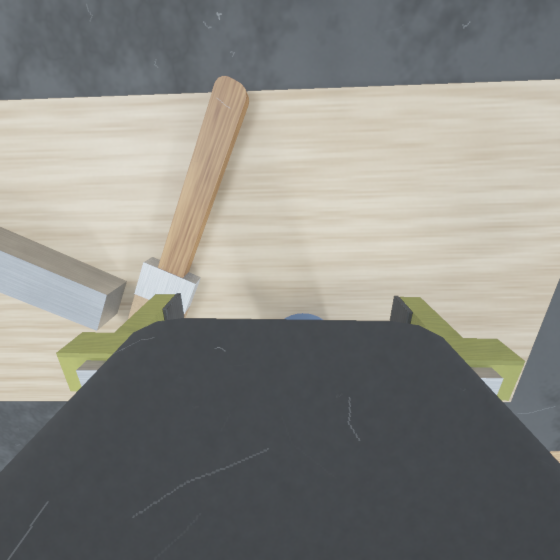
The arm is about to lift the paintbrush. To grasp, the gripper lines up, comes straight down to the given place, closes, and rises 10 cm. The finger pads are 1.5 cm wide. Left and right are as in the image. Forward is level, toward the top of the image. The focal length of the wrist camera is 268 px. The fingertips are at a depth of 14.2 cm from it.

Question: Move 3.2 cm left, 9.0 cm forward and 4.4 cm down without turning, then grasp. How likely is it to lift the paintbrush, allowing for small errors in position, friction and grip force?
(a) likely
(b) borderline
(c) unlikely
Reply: b

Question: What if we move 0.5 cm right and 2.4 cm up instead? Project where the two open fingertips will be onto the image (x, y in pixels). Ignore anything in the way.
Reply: (175, 329) and (423, 333)

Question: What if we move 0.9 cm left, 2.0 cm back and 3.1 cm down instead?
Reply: (191, 309) and (356, 311)

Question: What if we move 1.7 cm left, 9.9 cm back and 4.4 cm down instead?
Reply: (197, 386) and (331, 389)

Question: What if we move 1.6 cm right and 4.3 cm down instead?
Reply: (229, 275) and (392, 277)

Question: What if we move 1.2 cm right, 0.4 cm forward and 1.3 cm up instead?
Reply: (197, 310) and (427, 313)

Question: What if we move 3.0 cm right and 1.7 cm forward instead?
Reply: (236, 275) and (457, 278)
